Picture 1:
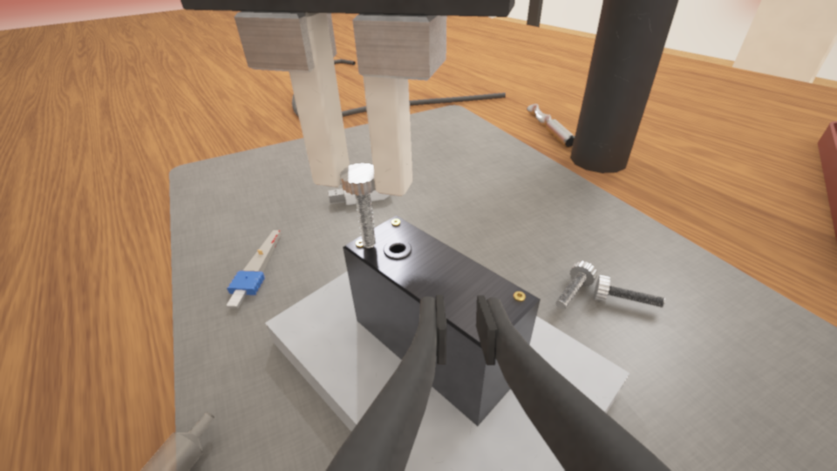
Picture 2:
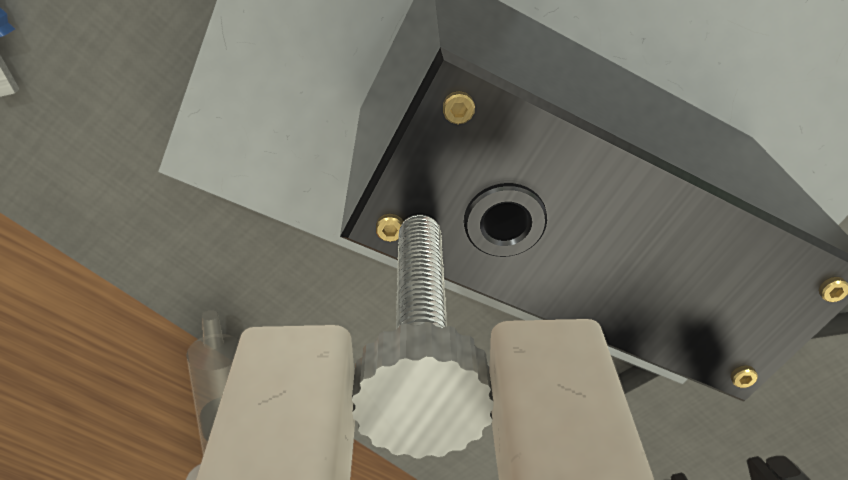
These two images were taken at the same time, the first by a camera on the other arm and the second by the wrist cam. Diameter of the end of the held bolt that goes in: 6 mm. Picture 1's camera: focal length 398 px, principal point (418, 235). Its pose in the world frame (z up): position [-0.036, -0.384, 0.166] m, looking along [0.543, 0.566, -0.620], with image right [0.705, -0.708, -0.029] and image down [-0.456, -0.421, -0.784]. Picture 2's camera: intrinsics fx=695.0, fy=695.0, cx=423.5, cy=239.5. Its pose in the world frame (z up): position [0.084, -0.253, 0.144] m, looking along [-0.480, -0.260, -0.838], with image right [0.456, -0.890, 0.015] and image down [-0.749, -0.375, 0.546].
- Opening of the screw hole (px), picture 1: (397, 248)
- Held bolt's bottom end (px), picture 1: (369, 243)
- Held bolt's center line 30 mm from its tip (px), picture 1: (360, 180)
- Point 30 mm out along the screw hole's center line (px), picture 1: (392, 185)
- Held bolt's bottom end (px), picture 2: (419, 231)
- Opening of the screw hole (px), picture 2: (506, 224)
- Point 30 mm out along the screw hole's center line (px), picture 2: (538, 376)
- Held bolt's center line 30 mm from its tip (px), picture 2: (422, 386)
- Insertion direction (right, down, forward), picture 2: [-0.01, -0.55, 0.84]
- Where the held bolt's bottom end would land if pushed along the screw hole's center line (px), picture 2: (419, 230)
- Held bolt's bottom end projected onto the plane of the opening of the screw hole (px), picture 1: (369, 244)
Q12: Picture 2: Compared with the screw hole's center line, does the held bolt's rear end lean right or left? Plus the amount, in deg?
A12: 0°
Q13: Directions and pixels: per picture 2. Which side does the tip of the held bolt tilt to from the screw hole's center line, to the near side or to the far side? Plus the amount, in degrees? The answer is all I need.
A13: 0°
